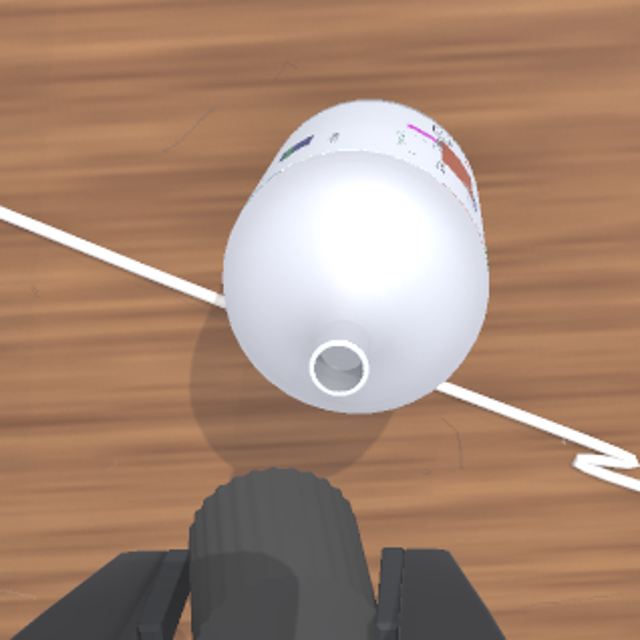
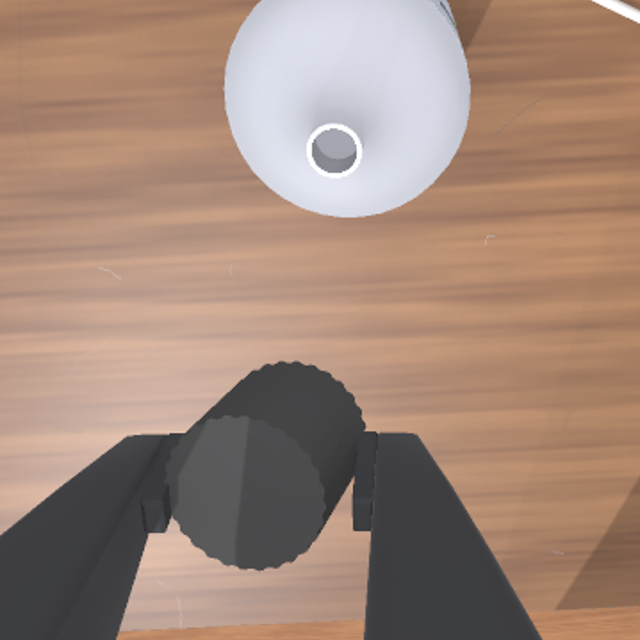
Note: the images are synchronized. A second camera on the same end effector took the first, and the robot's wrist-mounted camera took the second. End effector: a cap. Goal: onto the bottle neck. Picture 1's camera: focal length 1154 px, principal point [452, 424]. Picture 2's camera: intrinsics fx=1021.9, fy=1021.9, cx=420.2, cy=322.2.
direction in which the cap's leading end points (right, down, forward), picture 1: [-0.21, -0.52, 0.83]
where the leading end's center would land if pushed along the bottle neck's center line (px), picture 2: [337, 216]
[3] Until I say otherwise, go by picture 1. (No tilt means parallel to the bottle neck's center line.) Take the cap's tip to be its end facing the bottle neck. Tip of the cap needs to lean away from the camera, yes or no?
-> Yes
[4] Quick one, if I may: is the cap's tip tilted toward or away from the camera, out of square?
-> Toward
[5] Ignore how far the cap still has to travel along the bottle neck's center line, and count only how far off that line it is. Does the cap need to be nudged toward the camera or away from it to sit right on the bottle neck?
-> Away from it
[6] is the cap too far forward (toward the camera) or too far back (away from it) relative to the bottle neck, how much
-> too far forward, 13.0 mm
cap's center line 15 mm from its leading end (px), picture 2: [254, 481]
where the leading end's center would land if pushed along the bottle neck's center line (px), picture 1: [335, 298]
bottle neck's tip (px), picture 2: [334, 151]
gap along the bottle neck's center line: 84.4 mm
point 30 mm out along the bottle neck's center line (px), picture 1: [324, 438]
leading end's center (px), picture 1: [273, 537]
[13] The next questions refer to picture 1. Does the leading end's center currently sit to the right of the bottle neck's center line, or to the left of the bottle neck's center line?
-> left
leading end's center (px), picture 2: [295, 430]
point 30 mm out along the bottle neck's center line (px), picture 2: [322, 197]
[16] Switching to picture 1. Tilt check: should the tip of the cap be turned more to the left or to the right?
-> right
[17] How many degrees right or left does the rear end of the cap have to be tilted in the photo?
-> 13° left.
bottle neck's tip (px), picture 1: [338, 369]
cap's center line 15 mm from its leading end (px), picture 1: [286, 626]
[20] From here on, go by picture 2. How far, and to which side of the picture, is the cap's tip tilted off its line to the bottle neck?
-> 13° to the right
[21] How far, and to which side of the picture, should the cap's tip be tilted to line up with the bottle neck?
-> 13° to the left
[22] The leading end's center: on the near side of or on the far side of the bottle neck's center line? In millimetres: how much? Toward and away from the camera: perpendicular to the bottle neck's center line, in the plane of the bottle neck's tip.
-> far side, 13.1 mm
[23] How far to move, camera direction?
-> 13.1 mm toward the camera.
